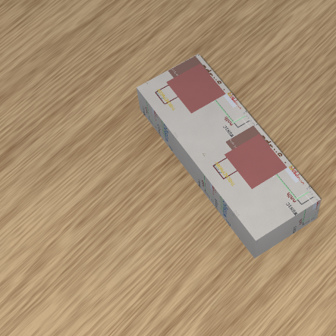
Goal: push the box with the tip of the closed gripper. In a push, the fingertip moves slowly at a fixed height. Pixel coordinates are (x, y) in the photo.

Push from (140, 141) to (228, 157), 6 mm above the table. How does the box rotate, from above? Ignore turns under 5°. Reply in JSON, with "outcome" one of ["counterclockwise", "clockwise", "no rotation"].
{"outcome": "clockwise"}
